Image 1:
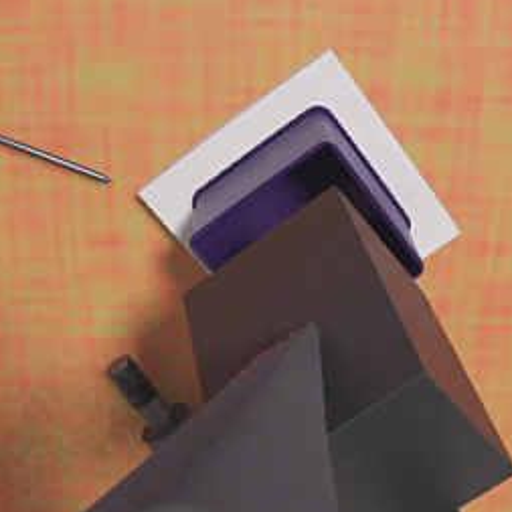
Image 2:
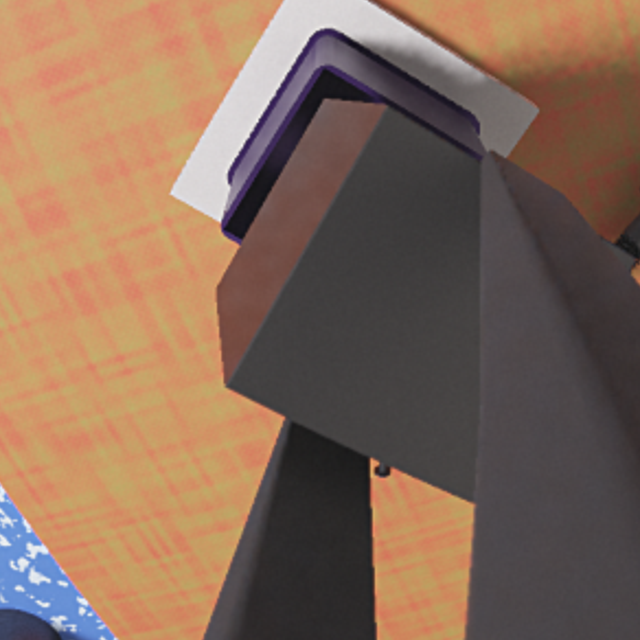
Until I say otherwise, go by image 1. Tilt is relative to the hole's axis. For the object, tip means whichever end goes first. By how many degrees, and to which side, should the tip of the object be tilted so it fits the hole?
9° to the right

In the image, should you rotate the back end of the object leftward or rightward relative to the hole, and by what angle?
Leftward, 9°

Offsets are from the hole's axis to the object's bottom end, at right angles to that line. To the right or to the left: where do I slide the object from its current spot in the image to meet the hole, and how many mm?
To the right, 1 mm

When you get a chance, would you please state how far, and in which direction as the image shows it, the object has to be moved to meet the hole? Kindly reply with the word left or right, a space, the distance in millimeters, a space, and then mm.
right 1 mm

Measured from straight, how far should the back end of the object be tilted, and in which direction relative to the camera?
15°, toward the camera

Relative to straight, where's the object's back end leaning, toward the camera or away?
It's leaning away from the camera.
